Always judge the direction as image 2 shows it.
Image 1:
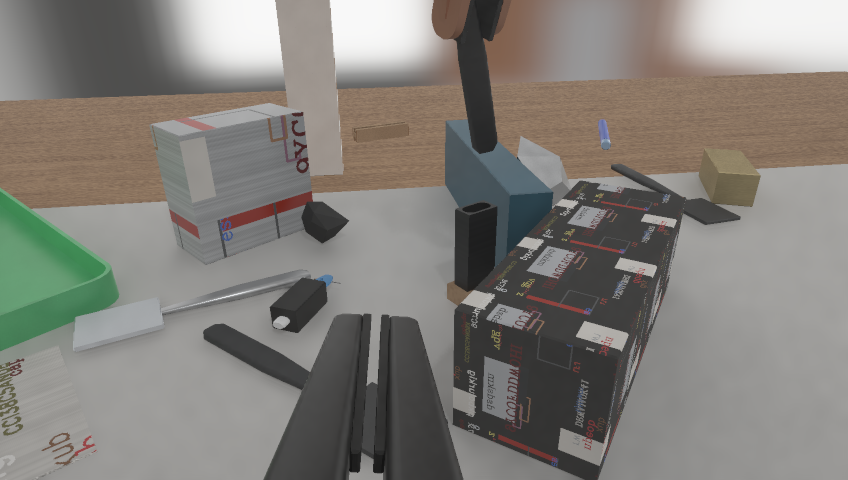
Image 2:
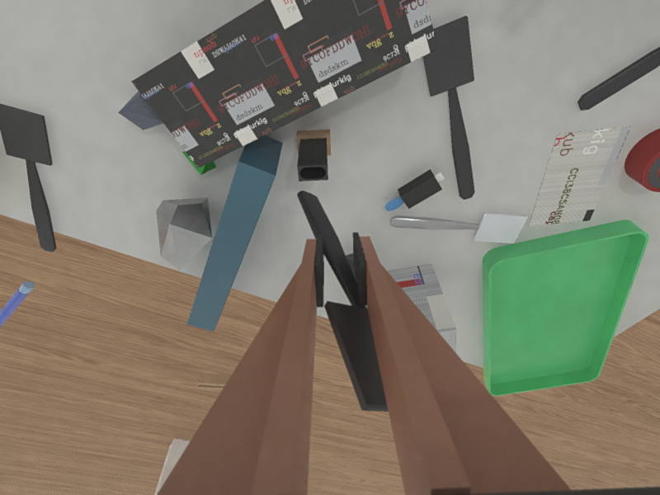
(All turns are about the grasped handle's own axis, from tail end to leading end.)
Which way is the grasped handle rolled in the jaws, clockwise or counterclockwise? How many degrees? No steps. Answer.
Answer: Clockwise, 30 deg
